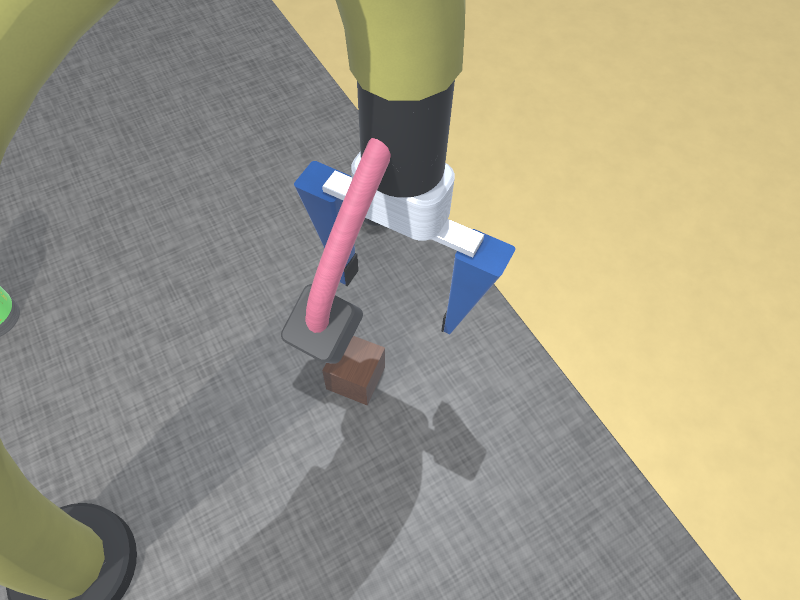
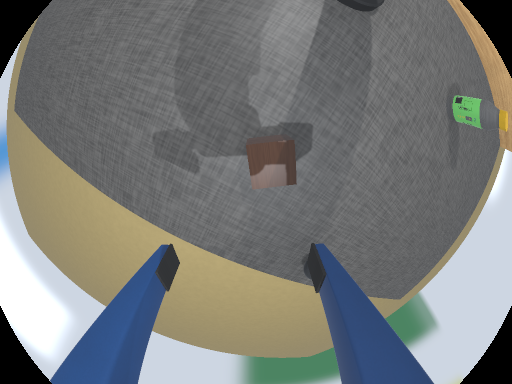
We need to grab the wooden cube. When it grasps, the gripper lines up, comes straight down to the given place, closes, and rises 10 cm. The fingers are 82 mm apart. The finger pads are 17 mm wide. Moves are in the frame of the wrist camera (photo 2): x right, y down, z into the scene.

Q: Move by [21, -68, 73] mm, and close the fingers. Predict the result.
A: It's held firmly, and lifts cleanly.

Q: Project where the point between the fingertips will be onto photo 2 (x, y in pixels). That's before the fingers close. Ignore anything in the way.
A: [267, 161]

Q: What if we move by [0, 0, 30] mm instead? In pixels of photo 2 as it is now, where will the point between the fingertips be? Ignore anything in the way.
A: [243, 242]

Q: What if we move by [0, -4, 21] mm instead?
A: [243, 241]

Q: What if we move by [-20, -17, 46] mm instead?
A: [221, 216]

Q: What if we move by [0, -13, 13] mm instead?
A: [241, 230]
